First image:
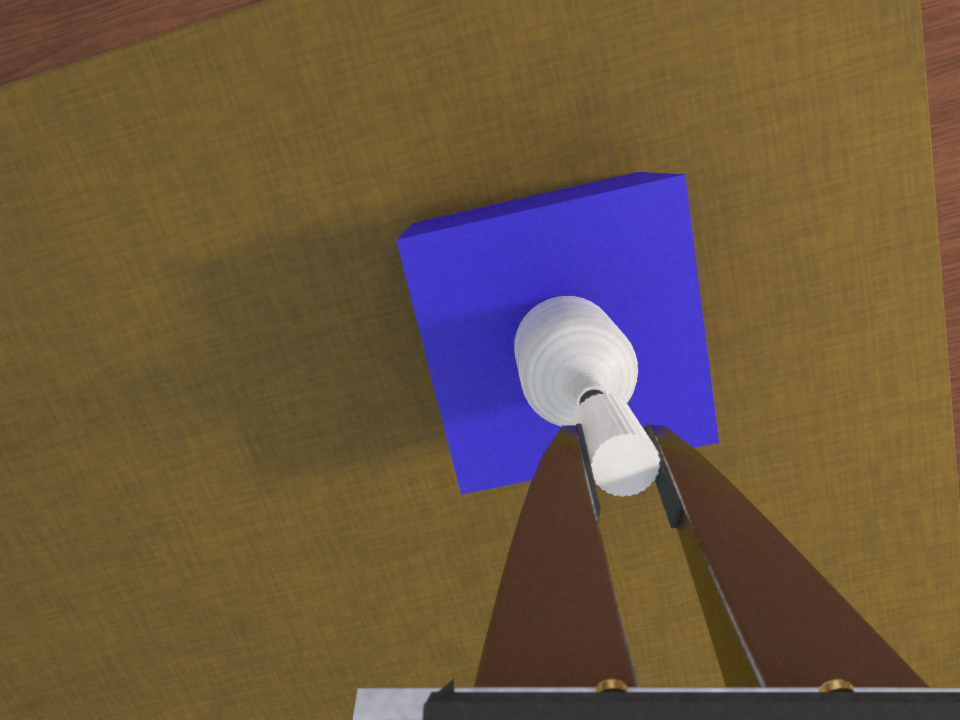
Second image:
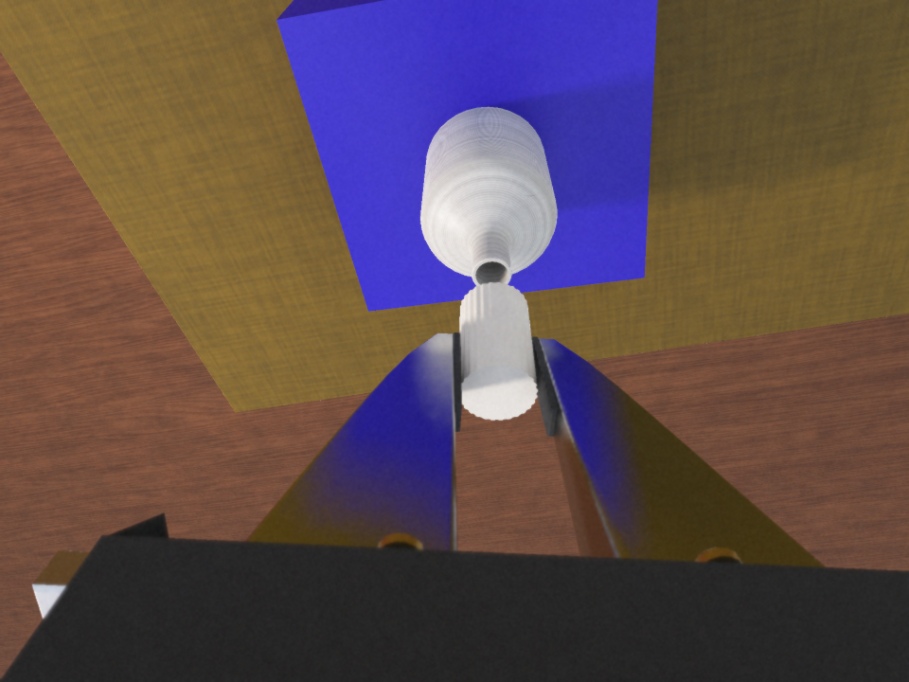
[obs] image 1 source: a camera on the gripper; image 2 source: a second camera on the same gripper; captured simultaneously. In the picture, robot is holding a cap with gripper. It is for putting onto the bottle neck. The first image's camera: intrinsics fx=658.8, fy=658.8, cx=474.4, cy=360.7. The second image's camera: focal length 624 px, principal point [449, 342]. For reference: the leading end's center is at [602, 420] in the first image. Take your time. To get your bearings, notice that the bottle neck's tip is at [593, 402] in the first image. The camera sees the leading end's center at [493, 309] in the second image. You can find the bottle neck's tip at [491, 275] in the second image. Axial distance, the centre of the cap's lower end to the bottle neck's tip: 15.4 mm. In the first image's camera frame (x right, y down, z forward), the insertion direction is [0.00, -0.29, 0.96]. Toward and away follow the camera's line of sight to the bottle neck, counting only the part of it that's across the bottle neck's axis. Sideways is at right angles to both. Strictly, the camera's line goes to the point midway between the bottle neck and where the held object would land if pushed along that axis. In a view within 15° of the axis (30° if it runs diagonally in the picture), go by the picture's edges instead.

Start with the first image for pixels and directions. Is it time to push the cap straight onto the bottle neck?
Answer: Yes. It's lined up and straight, so push it straight on.
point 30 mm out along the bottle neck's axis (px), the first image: [612, 441]
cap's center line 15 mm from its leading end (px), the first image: [613, 441]
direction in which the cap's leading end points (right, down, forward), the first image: [-0.01, -0.29, 0.96]
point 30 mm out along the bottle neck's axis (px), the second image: [496, 347]
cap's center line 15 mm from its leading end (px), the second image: [495, 348]
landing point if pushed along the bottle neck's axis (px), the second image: [491, 275]
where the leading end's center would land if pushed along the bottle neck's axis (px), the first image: [593, 402]
